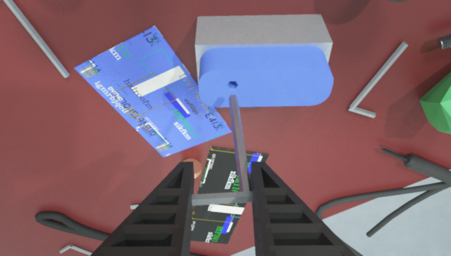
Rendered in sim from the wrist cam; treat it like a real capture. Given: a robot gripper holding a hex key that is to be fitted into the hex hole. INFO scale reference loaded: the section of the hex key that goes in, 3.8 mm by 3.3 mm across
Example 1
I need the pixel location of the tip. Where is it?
(233, 97)

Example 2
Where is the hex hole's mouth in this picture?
(232, 85)

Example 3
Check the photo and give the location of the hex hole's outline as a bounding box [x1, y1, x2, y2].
[227, 81, 237, 89]

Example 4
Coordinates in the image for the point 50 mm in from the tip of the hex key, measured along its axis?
(247, 201)

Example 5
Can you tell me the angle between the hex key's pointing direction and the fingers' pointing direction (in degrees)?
8°

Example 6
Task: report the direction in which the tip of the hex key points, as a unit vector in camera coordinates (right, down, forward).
[-0.07, -0.70, 0.71]

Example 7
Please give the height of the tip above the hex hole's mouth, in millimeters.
8.5 mm

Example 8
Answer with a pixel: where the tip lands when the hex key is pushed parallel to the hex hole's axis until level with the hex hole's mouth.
(232, 84)

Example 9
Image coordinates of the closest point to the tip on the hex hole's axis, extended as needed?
(233, 98)

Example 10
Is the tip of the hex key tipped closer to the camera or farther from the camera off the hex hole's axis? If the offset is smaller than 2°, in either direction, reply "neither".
neither

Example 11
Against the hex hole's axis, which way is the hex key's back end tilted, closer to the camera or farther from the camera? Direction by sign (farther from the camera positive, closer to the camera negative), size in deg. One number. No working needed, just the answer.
0

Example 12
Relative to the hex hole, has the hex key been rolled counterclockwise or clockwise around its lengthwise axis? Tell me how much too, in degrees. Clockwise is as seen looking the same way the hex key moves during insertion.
Hard to tell from this view: probably between 15° clockwise and 19° counterclockwise. I'd look again from closer, or from another side.

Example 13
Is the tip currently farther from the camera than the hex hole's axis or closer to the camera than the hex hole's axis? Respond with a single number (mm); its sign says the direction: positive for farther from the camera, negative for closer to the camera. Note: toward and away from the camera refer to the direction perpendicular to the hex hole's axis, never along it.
-0.6

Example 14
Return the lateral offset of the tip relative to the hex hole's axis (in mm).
0.6 mm
